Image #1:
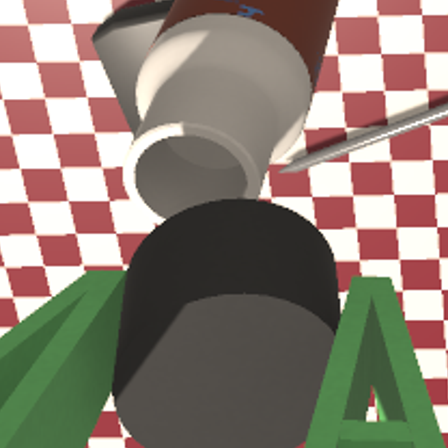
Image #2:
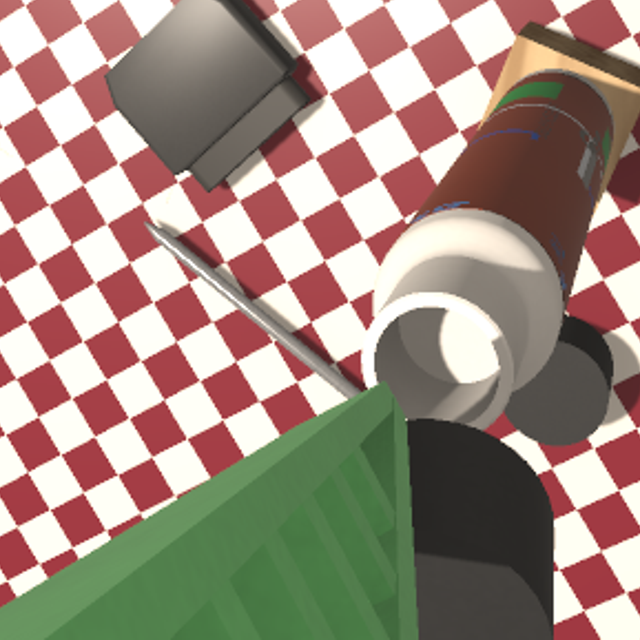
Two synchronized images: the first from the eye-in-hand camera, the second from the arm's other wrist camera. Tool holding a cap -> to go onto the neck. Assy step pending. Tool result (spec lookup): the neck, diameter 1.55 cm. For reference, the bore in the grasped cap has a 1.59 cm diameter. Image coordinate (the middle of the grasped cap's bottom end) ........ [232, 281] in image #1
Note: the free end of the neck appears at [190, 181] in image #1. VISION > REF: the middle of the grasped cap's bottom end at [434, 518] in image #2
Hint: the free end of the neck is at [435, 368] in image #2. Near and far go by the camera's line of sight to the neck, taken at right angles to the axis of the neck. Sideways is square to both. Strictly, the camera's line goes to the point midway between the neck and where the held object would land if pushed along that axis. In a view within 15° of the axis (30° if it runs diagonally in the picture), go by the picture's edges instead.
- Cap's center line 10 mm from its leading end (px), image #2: [422, 605]
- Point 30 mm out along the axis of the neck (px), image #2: [354, 534]
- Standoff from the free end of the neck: 14.5 mm
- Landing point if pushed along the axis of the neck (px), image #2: [464, 440]
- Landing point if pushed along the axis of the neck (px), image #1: [260, 189]

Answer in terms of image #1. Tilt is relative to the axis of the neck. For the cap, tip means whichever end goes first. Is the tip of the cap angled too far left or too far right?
Too far left

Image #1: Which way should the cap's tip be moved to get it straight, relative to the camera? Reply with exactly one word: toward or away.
toward

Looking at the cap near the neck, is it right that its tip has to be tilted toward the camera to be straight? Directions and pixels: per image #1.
Yes

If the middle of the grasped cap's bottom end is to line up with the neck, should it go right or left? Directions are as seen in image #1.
Left

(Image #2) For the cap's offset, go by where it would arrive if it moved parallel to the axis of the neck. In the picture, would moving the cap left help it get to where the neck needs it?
Yes

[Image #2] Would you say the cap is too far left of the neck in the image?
No
